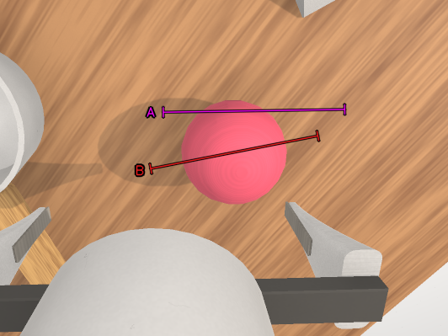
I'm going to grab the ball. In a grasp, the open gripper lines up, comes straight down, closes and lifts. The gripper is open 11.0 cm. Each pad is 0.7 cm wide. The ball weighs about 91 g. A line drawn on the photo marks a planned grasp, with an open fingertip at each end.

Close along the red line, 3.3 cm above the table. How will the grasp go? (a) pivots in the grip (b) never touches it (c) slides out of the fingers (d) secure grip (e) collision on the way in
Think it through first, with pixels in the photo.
Open fingertips: [150, 168] and [317, 135]
Way in: clear.
The fingers overlap it by 3.4 cm from their tips.
Width at the pads: 6.6 cm
Once gripped, the pads press on it head-on.
Weight: about 91 g
Center of mass: [232, 151], 0.1 cm horizontally from the middle of where it's gripped
The pads can hold that.
Answer: d
